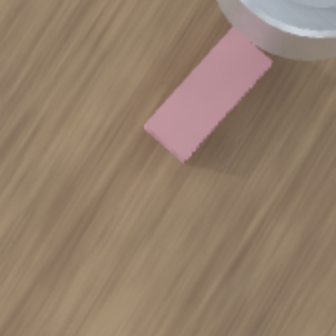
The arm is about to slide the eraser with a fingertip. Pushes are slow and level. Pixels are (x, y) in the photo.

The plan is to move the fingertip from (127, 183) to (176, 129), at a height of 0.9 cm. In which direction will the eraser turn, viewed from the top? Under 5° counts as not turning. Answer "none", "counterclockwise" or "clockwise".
none
